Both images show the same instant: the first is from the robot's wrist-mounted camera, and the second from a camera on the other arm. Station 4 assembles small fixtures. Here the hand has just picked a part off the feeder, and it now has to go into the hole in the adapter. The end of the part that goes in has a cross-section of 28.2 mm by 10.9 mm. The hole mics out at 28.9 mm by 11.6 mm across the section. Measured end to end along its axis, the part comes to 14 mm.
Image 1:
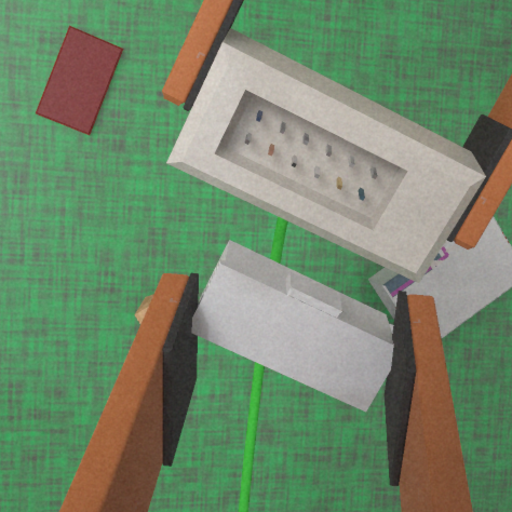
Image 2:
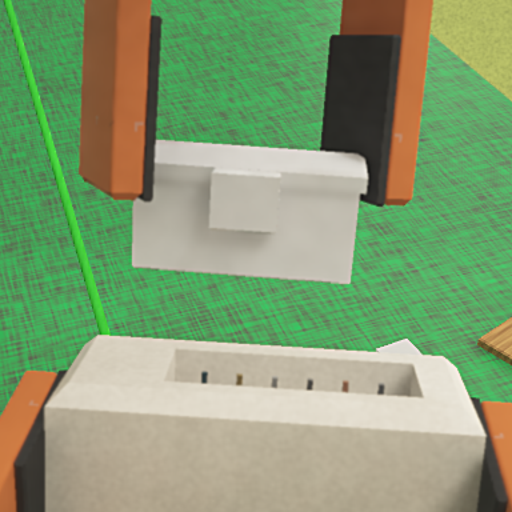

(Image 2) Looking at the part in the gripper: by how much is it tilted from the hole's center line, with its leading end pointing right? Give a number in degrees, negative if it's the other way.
-1
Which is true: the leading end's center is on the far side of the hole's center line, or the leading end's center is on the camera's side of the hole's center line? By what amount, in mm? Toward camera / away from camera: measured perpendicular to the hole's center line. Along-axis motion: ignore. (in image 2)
far side, 20.8 mm
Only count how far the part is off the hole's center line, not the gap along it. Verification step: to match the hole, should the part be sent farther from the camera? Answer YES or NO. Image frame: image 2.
NO
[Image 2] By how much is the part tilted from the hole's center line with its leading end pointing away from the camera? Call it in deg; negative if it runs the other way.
7
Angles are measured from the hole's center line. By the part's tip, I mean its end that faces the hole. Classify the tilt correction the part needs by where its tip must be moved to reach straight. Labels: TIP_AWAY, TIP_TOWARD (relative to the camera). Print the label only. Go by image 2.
TIP_TOWARD
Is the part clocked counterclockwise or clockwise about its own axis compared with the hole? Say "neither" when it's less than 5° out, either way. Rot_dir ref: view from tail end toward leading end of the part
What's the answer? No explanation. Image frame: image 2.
neither
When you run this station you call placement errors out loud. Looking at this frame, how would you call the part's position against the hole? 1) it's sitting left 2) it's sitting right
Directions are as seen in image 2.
1
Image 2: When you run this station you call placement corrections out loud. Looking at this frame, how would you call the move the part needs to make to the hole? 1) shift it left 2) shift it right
2
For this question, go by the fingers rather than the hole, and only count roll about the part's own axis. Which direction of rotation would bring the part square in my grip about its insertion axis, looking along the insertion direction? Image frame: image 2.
Counterclockwise
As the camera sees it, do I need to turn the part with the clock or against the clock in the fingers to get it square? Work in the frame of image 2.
against
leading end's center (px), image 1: (293, 305)
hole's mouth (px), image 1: (311, 162)
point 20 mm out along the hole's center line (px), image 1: (311, 206)
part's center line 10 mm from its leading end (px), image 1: (294, 328)
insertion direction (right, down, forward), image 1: [0.00, -0.40, 0.92]
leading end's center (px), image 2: (242, 262)
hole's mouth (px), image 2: (293, 372)
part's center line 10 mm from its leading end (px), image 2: (247, 189)
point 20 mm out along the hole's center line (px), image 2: (304, 202)
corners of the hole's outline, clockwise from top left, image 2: (175, 348), (413, 363), (424, 398), (163, 381)
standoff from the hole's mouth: 7.8 mm
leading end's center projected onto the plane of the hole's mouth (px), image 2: (240, 317)
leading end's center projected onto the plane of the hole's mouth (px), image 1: (294, 284)
